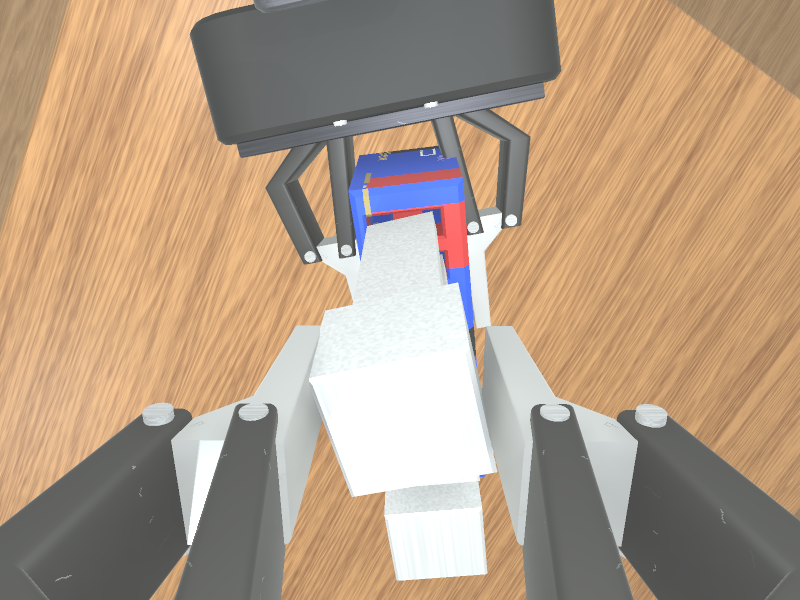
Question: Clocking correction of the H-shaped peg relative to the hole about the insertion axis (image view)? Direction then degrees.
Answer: CW 7 deg
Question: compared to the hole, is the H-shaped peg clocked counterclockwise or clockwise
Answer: counterclockwise
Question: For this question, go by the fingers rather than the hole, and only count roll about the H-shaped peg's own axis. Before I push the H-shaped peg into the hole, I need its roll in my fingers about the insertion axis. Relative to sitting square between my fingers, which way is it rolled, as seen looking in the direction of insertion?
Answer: Counterclockwise
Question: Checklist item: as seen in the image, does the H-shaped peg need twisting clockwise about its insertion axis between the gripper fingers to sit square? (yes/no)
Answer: Yes
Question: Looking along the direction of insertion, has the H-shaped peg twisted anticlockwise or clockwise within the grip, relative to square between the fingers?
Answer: anticlockwise
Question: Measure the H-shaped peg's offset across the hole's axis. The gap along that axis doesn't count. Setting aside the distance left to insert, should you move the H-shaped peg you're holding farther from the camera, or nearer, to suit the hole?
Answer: Farther
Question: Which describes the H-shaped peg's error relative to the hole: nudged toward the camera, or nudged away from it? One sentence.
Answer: It's nudged toward the camera.
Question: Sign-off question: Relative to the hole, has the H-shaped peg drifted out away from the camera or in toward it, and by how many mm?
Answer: In toward the camera, 0.6 mm
